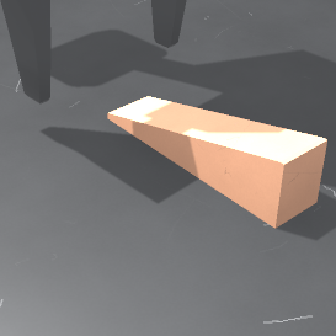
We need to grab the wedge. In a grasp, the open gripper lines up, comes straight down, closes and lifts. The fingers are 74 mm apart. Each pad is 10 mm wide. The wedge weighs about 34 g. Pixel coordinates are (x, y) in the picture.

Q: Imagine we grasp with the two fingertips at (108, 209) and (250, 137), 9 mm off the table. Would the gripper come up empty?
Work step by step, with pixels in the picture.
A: Way in: clear.
The fingers overlap it by 11 mm from their tips.
Width at the pads: 23 mm
Once gripped, the pads press on it head-on.
Weight: about 34 g
Center of mass: (228, 151), 2 mm horizontally from the middle of where it's gripped
The pads can hold that.
Answer: No
